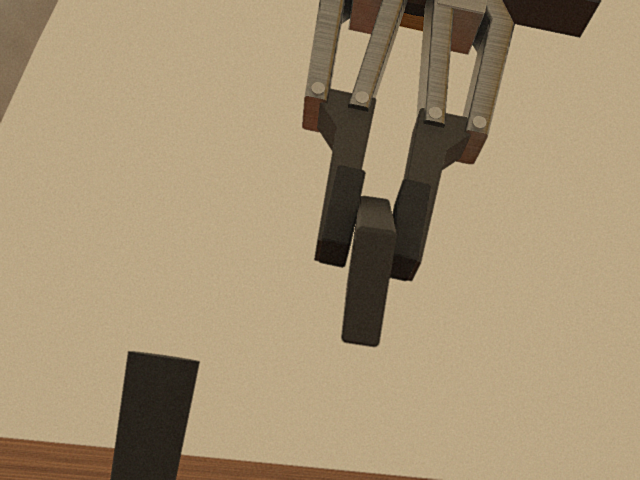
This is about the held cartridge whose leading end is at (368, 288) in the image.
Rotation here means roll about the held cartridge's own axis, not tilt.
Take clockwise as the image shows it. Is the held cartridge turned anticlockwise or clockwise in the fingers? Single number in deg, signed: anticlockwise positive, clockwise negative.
3.9

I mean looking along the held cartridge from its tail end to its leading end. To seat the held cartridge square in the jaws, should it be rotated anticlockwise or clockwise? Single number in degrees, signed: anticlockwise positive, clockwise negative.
3.9

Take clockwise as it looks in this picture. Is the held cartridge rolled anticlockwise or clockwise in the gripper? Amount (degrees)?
3.9 deg anticlockwise
